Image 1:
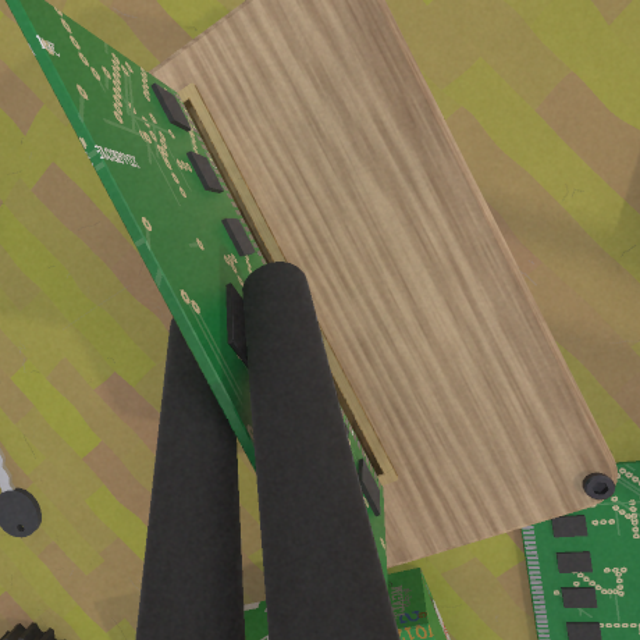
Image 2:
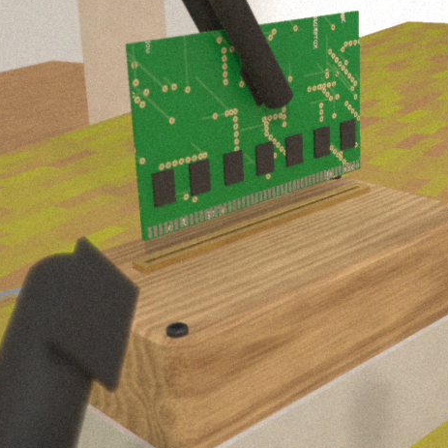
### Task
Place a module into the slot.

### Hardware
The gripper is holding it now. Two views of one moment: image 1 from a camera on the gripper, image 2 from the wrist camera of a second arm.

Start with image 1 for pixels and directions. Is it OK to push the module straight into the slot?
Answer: Yes. It's lined up and straight, so push it straight in.
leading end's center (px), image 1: (279, 295)
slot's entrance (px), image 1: (283, 291)
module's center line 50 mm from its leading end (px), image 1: (221, 338)
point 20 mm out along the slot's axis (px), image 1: (268, 302)
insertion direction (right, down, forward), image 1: [0.27, -0.19, 0.94]
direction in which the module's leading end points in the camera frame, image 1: [0.27, -0.19, 0.94]
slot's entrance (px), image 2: (264, 219)
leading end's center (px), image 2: (263, 200)
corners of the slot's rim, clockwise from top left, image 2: (149, 258), (353, 186), (357, 187), (153, 260)
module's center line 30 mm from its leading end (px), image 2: (260, 115)
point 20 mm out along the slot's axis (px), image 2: (262, 164)
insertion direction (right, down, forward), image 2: [0.02, 0.95, 0.30]
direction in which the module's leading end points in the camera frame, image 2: [0.02, 0.95, 0.30]
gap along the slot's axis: 7 mm
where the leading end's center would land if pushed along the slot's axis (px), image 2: (264, 219)
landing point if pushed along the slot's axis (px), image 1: (283, 291)
